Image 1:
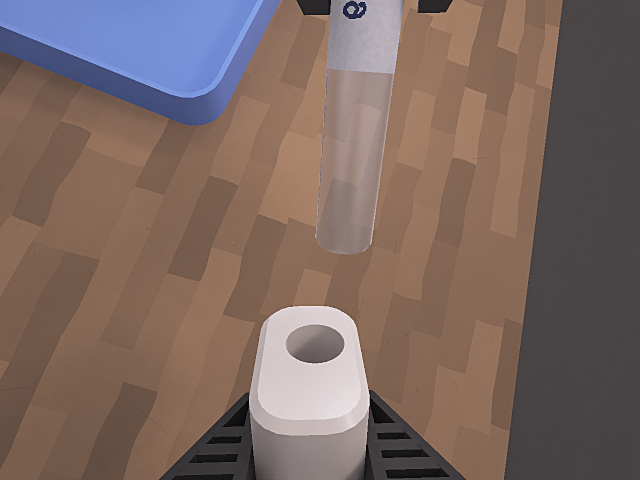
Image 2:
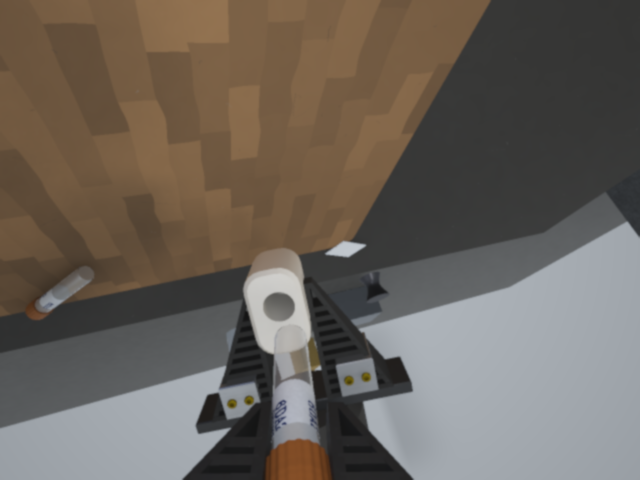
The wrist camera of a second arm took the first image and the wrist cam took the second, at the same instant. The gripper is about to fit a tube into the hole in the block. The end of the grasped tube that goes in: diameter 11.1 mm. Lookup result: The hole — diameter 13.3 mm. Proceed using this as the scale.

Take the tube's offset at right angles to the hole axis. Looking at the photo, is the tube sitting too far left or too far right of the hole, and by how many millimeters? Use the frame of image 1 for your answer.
Too far right, 5.6 mm

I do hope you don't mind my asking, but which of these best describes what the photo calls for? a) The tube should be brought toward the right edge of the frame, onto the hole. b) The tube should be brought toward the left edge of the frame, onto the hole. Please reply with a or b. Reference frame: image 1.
b

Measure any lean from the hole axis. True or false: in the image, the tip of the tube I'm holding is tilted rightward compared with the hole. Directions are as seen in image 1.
False

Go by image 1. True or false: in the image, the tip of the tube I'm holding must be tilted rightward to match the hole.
True
